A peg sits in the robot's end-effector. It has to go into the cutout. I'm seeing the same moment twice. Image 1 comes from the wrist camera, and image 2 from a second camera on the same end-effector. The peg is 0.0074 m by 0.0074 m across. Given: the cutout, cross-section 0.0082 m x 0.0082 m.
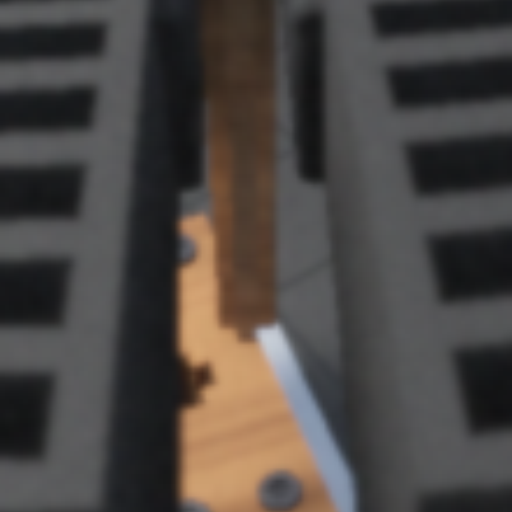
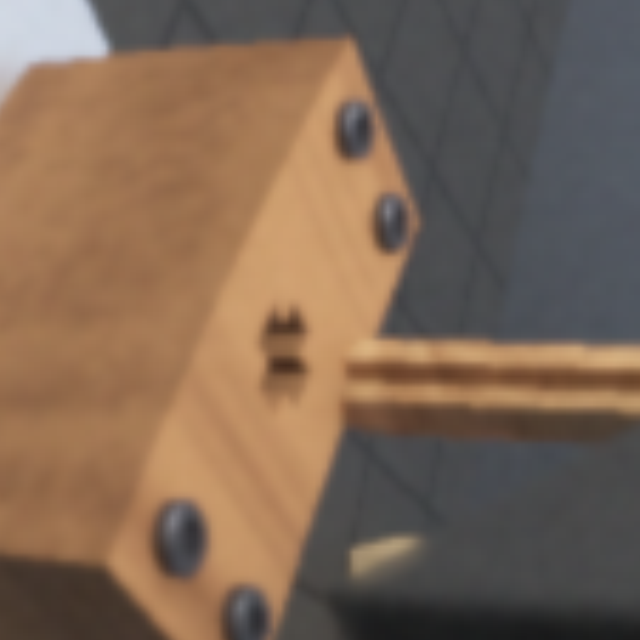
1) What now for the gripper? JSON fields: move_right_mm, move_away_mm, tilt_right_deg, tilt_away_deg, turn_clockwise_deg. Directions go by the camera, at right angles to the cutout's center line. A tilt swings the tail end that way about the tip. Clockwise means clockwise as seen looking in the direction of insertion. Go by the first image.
{"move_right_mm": -8.9, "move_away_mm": -7.8, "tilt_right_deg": -2, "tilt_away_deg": -2, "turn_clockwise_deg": -17}
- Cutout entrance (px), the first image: (183, 381)
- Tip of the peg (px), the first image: (246, 321)
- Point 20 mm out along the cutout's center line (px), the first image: (167, 284)
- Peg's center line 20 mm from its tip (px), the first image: (244, 217)
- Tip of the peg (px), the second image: (355, 386)
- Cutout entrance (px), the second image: (286, 359)
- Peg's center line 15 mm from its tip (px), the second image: (522, 393)
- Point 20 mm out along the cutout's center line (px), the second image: (527, 364)
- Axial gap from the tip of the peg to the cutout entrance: 0 mm
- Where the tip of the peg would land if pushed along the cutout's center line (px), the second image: (351, 386)
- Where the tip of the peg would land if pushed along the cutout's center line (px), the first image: (247, 323)
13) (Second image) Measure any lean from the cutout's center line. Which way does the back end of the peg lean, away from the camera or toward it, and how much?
Away from the camera, 3 degrees.
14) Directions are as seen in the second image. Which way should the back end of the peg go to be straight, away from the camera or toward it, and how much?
Toward the camera, 3 degrees.
